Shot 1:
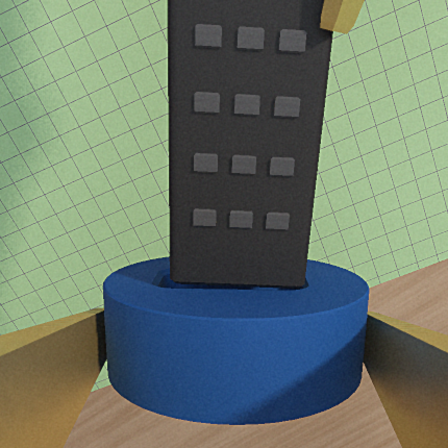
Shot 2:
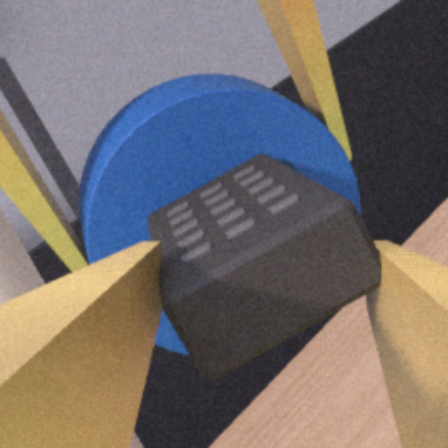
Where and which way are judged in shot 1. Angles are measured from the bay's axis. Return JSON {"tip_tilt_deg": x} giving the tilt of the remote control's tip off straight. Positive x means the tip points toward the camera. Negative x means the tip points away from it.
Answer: {"tip_tilt_deg": -10}
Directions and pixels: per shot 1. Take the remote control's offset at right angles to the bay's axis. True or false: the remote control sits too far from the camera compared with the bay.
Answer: False
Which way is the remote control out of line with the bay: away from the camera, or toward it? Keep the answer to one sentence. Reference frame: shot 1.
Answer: It is out of line toward the camera.
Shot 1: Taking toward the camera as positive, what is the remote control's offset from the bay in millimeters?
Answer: 6.8 mm
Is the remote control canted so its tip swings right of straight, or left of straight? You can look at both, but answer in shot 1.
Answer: Left
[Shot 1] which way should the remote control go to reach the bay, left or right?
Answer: left
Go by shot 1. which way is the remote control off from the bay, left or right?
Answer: right
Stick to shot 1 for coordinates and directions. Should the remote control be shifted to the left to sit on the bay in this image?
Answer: Yes
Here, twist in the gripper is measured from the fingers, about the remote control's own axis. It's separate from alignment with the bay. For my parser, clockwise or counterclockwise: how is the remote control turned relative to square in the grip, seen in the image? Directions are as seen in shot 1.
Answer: counterclockwise
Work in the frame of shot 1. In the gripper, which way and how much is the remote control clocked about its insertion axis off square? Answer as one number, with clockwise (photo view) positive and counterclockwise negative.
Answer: -28°
